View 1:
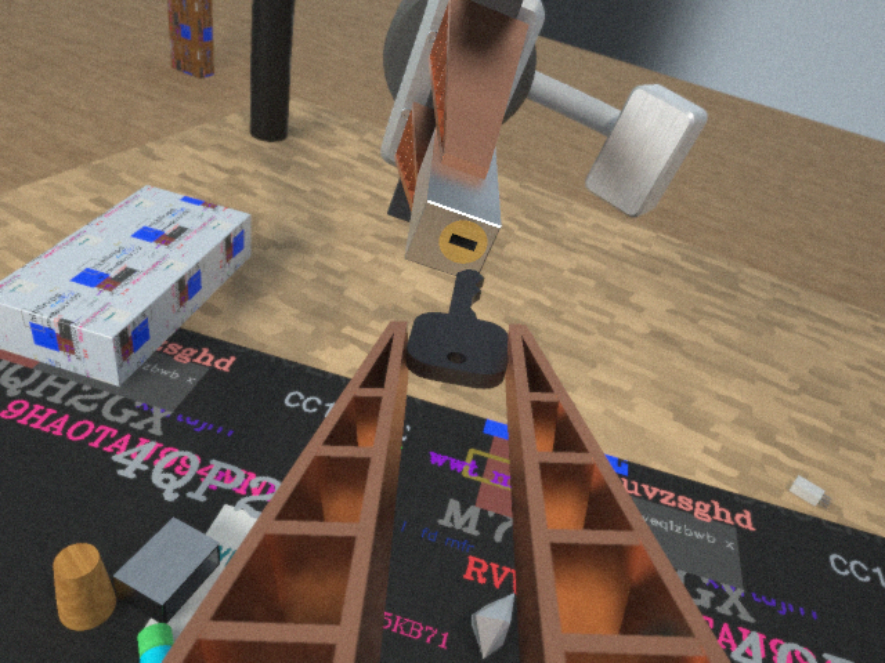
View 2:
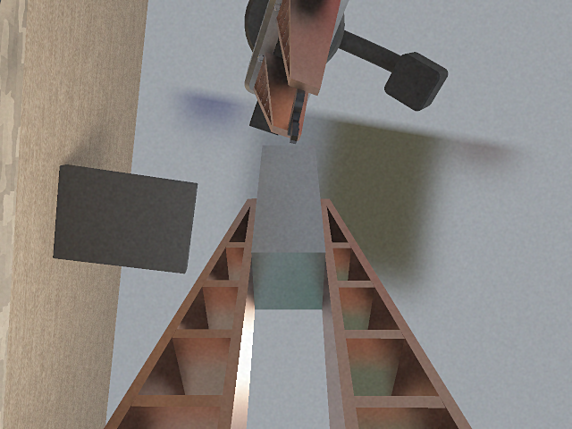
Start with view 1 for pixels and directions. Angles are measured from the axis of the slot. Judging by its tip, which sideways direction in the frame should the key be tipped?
Left
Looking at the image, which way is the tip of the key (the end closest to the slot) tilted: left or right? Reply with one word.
right
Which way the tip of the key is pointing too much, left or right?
It points too much to the right.
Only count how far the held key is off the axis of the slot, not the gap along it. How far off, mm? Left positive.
-2.1 mm
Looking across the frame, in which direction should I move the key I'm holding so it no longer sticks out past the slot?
To the left.
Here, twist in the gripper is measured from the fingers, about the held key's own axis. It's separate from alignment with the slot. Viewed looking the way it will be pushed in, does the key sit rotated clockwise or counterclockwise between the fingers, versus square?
clockwise
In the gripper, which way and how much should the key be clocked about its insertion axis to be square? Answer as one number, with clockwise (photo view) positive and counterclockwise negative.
-7.9°
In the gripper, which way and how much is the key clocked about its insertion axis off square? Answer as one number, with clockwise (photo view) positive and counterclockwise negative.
7.9°
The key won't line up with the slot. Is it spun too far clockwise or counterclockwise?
It's spun 12.2° too far counterclockwise.
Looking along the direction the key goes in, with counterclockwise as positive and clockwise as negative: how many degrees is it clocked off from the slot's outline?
12.2°
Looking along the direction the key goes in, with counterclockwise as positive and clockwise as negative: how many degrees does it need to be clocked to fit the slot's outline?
-12.2°
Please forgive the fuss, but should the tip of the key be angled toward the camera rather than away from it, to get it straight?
Yes
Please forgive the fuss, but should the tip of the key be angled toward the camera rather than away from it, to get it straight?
Yes
